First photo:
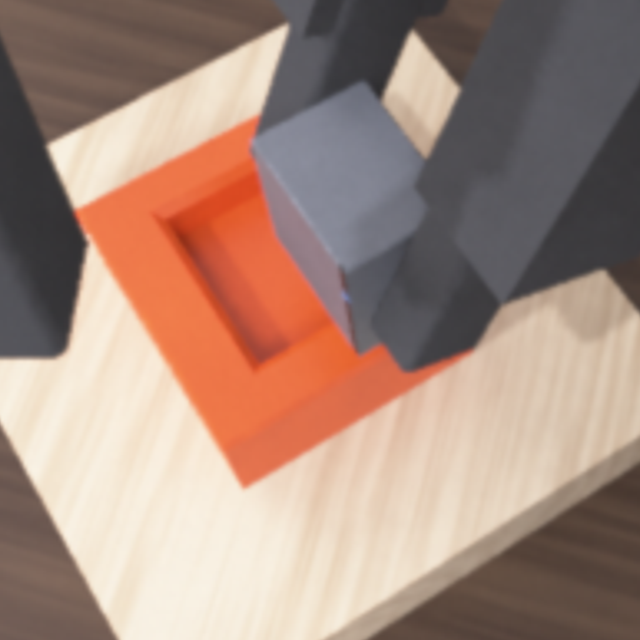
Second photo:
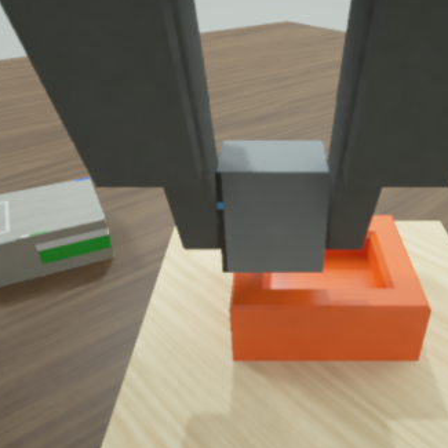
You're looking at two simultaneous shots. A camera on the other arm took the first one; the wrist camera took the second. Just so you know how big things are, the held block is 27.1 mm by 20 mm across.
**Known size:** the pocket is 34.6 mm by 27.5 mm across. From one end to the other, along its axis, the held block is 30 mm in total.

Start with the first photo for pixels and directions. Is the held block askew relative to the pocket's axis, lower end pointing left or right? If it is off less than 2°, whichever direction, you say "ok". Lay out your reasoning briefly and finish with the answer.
Lower end at [367, 267]
20 mm back along its center line: [359, 206]
If it were straight, that would be at [359, 206]
The difference has a component of 0.0 px right
At about 6.53 px/mm, that's 0.0 / 6.53 = 0.0 mm
Its upper end leans asin(0.0 / 20) = 0° that way
Answer: ok
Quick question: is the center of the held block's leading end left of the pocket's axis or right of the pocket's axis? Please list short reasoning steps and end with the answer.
Lower end at [367, 267], pocket at [278, 247]
Gap along the axis ≈ 8.5 mm
Pushed straight in, it lands at [370, 289]
Its miss has a component of 82.3 px right
Scale that way ≈ 5.73 px/mm
Offset = 82.3 / 5.73 = 14.4 mm
Answer: right
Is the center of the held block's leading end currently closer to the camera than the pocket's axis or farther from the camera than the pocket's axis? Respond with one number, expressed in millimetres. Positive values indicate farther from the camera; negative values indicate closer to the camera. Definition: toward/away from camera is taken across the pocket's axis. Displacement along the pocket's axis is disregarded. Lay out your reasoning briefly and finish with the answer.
The first photo: lower end at [367, 267], pocket at [278, 247]
The second photo: lower end at [272, 252], pocket at [323, 257]
Let g be the gap along the axis, d the offset away from the first photo's camera, and s the offset to the right in the first photo
s ≈ 14.4 mm
In the first photo it looks -6.8 mm out along the axis: 0.5 g + 0.87 d - 0.06 s = -6.8
In the second photo it looks 0.3 mm out along the axis: 0.81 g - 0.13 d - 0.57 s = 0.3
Solving: g = 8.6 mm, d = -11.8 mm
Answer: -11.8
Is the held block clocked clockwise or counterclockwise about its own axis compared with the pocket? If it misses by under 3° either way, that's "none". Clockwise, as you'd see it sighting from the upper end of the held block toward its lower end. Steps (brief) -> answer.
Across its lower end, its midline runs from [318, 295] to [415, 239]
Matched to the pocket, that would run from [318, 295] to [415, 239]
So it's rolled about 0°
Answer: none
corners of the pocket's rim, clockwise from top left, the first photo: [162, 214], [295, 143], [396, 282], [258, 361]
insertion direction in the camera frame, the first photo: [0.00, 0.42, 0.91]
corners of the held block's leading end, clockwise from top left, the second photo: [229, 234], [315, 234], [321, 272], [224, 272]
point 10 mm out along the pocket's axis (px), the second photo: [326, 230]
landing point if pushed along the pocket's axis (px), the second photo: [272, 275]
